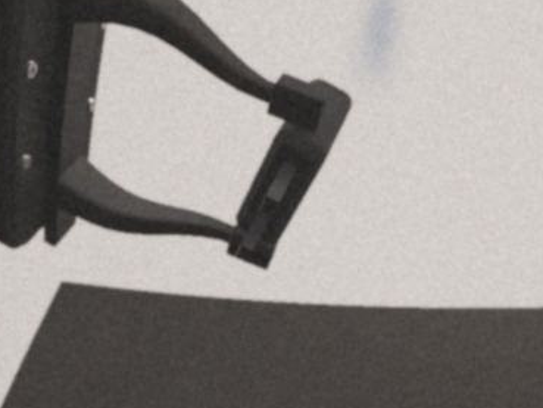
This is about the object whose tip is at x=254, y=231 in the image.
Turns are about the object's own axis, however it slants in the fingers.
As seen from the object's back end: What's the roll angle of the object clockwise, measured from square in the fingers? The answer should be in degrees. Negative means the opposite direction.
-8
